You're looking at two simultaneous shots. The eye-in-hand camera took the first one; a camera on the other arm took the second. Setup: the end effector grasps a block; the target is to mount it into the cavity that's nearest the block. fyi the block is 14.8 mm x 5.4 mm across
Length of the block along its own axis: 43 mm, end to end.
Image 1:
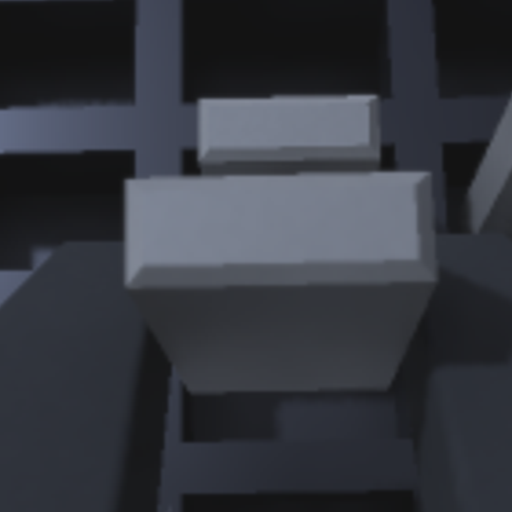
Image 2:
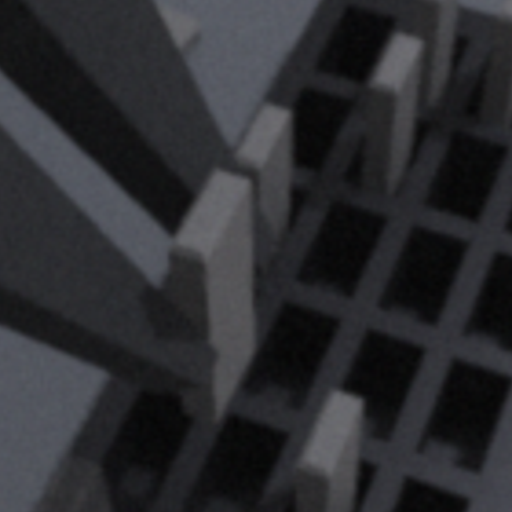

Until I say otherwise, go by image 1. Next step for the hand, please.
It's lined up and straight, so guide it straight in.
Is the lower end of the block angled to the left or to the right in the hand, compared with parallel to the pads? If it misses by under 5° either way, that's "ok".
ok
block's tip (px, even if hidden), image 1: [287, 356]
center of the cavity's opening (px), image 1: [293, 375]
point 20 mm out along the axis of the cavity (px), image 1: [294, 342]
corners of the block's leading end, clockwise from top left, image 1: [201, 333], [373, 330], [375, 378], [202, 382]
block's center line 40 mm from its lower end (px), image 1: [280, 240]
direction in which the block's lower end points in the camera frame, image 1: [0.04, 0.34, 0.94]
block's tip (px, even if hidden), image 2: [220, 382]
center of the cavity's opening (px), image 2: [236, 472]
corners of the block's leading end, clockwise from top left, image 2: [225, 346], [246, 354], [214, 420], [192, 412]
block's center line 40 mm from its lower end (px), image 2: [210, 226]
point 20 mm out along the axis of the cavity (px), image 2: [232, 414]
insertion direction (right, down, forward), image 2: [0.01, 0.57, 0.82]
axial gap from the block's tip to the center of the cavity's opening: 2.77 cm
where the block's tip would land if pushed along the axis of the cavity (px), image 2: [225, 465]
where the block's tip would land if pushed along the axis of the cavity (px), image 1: [288, 399]
